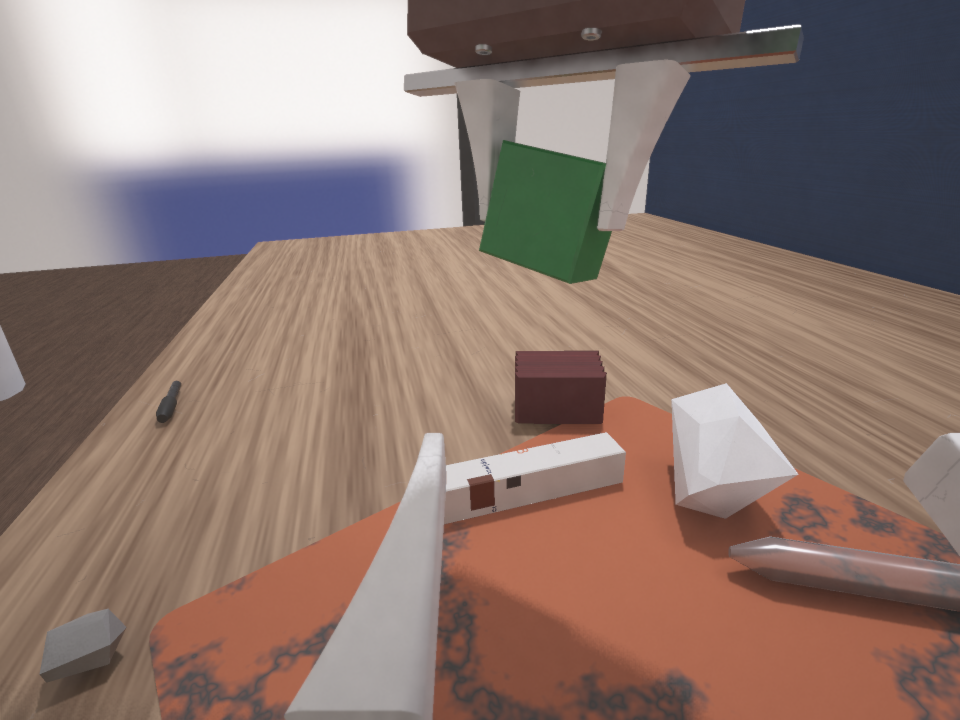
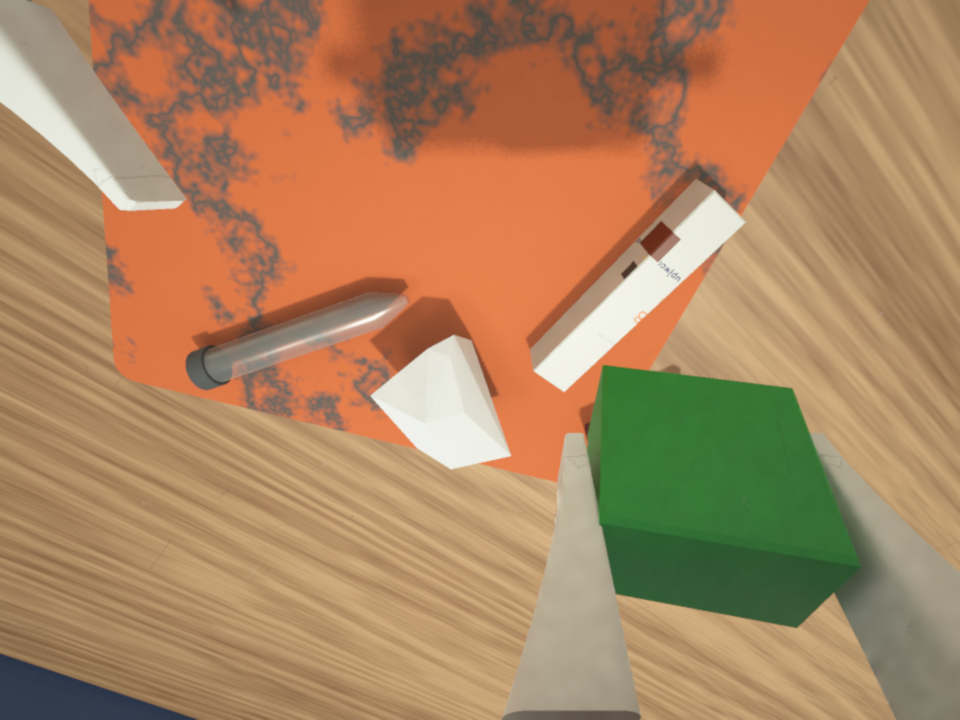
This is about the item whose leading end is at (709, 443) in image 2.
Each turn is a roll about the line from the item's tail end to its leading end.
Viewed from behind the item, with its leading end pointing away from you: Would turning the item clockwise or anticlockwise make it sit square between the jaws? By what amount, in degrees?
clockwise, 11°
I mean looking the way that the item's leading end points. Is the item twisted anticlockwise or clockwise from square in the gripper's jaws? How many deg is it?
anticlockwise, 11°
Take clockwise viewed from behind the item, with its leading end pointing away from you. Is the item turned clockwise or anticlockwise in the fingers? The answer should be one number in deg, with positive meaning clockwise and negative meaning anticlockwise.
-11
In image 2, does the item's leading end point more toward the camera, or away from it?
toward
